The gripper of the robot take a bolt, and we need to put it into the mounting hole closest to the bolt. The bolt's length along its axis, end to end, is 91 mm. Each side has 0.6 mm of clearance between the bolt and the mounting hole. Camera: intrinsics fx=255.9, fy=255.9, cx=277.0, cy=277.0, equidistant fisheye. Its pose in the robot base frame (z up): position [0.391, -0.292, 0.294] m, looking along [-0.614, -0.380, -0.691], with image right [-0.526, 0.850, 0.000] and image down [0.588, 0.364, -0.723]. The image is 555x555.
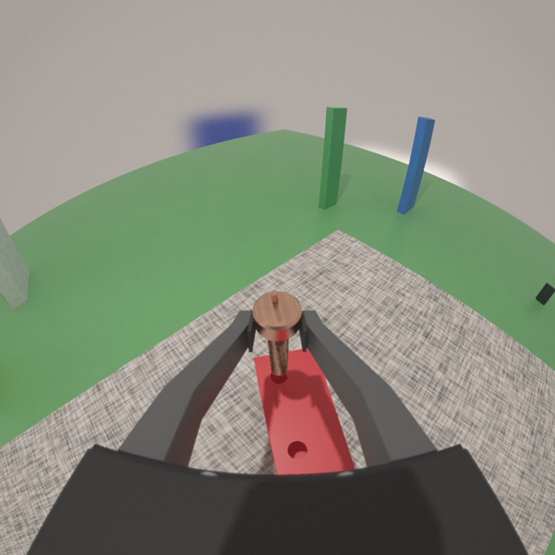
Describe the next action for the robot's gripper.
Tilt the bolt's upper end 2 deg farther from the camera, pivoting on its bottom. Shift the bolt 1.8 mm farther from the camera. Then guide it straight in.
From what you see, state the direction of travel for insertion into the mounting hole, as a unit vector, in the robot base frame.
[0.00, 0.00, -1.00]
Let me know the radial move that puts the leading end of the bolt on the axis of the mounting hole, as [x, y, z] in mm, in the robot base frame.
[-1.6, -0.9, 0.0]
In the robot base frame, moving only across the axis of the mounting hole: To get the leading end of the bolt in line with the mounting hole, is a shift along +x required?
no
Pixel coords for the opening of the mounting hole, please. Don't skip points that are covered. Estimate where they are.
(279, 375)
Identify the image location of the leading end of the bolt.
(279, 368)
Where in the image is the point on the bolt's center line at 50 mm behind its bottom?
(278, 341)
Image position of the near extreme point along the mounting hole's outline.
(278, 383)
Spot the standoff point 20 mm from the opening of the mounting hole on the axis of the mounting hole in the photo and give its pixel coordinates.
(279, 367)
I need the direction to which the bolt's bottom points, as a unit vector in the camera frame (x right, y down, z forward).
[0.02, 0.69, 0.72]
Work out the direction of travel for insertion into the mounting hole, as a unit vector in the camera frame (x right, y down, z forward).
[0.00, 0.72, 0.69]
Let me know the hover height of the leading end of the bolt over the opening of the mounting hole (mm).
21.9 mm
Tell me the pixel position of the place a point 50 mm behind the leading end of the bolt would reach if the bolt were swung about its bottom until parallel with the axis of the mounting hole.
(279, 338)
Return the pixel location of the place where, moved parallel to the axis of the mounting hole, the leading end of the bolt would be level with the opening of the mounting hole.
(279, 377)
